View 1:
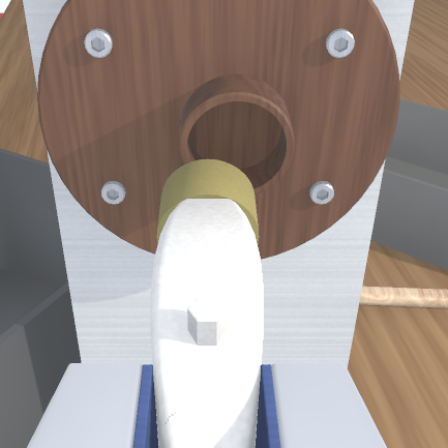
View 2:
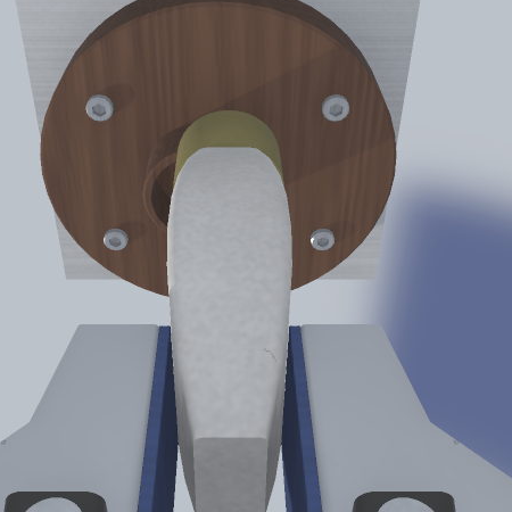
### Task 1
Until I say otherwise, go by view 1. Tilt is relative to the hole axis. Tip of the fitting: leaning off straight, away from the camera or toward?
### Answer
Toward
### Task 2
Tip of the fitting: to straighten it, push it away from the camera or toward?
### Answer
Away
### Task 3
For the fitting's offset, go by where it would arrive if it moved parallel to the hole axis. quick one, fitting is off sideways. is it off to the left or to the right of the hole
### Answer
to the left
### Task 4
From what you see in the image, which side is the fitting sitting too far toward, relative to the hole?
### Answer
The left
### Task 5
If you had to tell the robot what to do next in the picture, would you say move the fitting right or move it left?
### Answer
I'd say move it right.
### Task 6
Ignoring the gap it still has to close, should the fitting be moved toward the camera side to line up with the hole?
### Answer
Yes
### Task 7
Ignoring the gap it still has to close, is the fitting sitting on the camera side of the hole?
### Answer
No
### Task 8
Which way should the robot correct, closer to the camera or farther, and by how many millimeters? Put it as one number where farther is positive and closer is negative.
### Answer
-8.9 mm
